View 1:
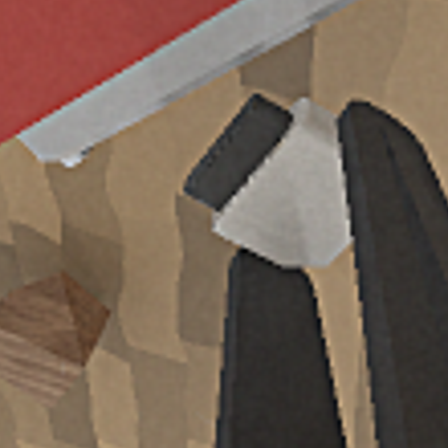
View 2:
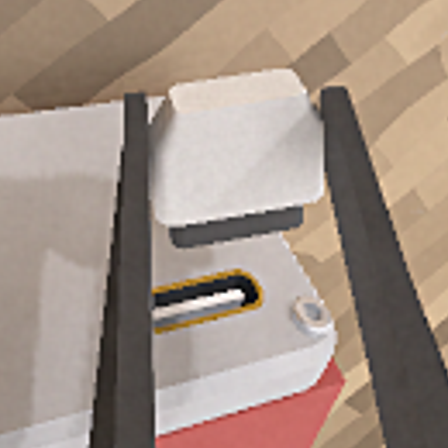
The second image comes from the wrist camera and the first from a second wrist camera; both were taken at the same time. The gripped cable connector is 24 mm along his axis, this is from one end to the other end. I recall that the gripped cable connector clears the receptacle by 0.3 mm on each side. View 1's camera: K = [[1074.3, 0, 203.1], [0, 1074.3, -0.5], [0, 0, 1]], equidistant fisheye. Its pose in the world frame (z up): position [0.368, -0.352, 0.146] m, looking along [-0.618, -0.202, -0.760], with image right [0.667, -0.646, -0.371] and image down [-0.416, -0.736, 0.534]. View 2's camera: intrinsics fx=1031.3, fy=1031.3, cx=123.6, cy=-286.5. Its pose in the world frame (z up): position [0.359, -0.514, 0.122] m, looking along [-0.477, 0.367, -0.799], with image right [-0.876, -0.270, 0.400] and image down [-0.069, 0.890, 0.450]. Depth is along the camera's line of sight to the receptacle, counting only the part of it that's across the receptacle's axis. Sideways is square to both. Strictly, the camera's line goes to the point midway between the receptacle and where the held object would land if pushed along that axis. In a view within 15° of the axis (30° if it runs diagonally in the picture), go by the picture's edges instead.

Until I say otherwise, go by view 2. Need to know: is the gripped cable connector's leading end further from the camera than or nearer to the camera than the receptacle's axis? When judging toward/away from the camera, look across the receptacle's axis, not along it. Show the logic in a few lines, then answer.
View 2: leading end at (236, 228), receptacle at (199, 300)
View 1: leading end at (218, 144), receptacle at (165, 75)
Let g be the gap along the axis, d the offset away from view 2's camera, and s the offset to the right in view 2
s ≈ 0.7 mm
In view 2 it looks 10.6 mm out along the axis: 0.67 g + 0.74 d = 10.6
In view 1 it looks 12.0 mm out along the axis: 0.97 g - 0.23 d + 0.02 s = 12.0
Solving: g = 13.0 mm, d = 2.6 mm
Final answer: Further
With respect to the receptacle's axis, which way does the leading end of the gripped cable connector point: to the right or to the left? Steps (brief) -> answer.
Leading end at (236, 228)
20 mm back along its center line: (236, 114)
If it were straight, that would be at (281, 124)
The difference has a component of 45.9 px to the left
At about 7.59 px/mm, that's 45.9 / 7.59 = 6.0 mm
Its tail end leans asin(6.0 / 20) = 17° that way, so its leading end points to the right
Final answer: Right
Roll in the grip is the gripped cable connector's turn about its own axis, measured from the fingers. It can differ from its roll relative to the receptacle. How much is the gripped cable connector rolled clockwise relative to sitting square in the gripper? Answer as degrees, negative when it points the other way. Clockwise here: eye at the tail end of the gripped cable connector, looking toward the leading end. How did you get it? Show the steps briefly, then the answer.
Across its leading end, its midline runs from (170, 239) to (301, 216)
Square in the fingers, that would run from (168, 229) to (304, 226)
So it's rolled about 11° anticlockwise
Final answer: -11
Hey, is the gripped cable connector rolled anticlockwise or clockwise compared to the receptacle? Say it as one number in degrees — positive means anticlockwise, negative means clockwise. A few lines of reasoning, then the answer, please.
Across its leading end, its midline runs from (170, 239) to (301, 216)
Matched to the receptacle, that would run from (176, 253) to (293, 203)
So it's rolled about 15° clockwise
Final answer: -15
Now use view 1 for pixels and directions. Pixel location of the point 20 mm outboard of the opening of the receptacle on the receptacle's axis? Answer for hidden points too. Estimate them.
(259, 179)
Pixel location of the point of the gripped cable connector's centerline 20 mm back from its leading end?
(336, 208)
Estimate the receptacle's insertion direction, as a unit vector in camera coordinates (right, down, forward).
[-0.65, -0.74, -0.20]
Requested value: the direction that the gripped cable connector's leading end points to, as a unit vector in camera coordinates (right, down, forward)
[-0.85, -0.50, -0.17]
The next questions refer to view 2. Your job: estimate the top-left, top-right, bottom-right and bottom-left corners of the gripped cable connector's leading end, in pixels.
(166, 227), (296, 204), (306, 228), (173, 252)
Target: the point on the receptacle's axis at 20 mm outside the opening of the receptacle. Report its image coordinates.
(242, 202)
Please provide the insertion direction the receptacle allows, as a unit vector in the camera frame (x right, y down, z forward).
[-0.27, 0.89, 0.37]
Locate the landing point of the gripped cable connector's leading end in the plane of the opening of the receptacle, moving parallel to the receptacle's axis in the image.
(209, 289)
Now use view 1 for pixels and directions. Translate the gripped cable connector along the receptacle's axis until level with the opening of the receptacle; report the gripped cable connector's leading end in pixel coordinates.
(157, 77)
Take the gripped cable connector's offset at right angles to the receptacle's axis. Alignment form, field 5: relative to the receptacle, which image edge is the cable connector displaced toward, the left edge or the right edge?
Left edge
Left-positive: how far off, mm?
0.9 mm
